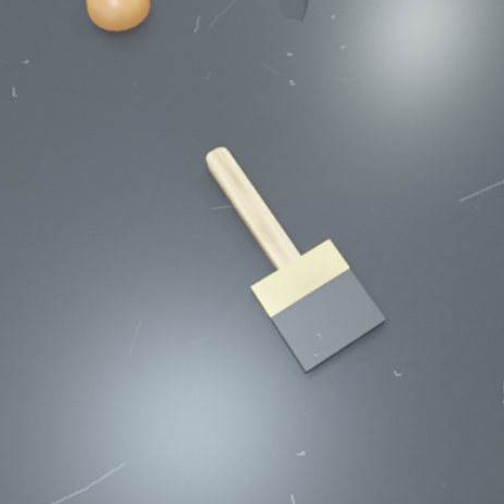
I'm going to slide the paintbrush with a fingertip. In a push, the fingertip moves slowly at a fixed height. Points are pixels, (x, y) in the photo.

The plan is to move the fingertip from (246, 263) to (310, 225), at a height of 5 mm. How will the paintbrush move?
It slides, and turns clockwise by about 30° (seen from above).
